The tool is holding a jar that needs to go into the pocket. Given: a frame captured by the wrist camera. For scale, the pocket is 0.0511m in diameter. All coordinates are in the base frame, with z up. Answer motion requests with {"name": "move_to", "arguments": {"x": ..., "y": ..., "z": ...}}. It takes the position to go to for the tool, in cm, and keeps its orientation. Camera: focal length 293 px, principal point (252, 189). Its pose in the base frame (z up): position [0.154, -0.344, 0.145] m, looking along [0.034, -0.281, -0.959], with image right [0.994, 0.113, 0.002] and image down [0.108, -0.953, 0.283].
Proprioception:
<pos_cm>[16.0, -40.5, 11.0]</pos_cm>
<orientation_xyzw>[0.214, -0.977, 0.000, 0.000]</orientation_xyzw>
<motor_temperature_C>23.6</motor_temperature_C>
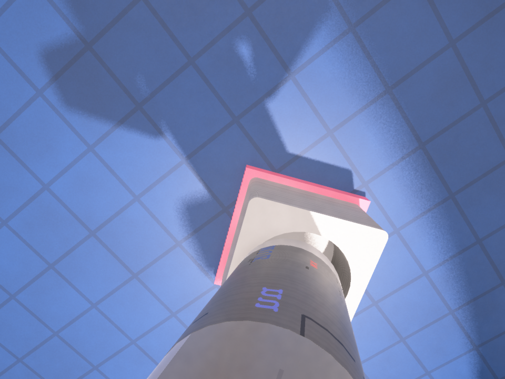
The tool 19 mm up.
{"name": "move_to", "arguments": {"x": 16.0, "y": -40.5, "z": 12.9}}
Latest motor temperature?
23.6 C
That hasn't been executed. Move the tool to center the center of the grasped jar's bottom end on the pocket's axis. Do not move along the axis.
{"name": "move_to", "arguments": {"x": 16.5, "y": -40.6, "z": 11.0}}
